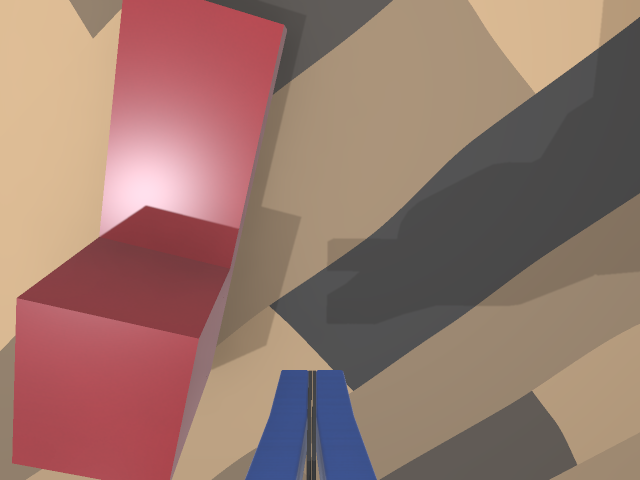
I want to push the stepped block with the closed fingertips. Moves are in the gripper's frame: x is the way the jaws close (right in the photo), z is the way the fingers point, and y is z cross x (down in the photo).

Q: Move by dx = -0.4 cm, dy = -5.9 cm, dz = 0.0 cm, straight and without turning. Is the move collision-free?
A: Yes.

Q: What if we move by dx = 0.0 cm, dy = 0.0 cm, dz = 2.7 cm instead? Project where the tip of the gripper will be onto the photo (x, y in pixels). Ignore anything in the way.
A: (312, 341)
